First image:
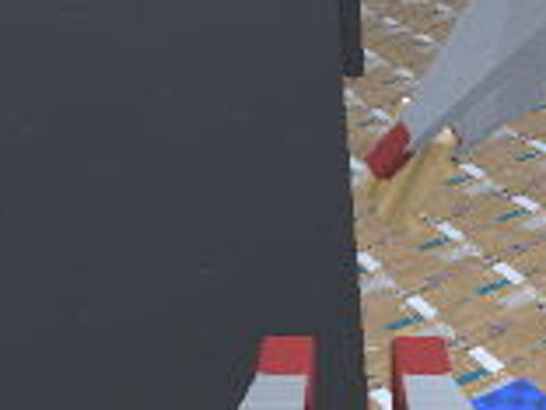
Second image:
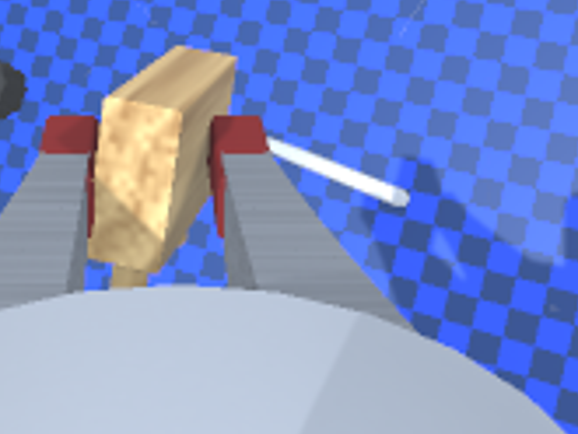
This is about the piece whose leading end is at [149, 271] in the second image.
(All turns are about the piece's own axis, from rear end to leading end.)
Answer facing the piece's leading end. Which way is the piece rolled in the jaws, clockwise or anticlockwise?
Anticlockwise
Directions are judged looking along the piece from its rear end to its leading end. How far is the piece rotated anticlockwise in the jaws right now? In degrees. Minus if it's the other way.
-15.7
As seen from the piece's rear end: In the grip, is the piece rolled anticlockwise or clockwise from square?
Clockwise
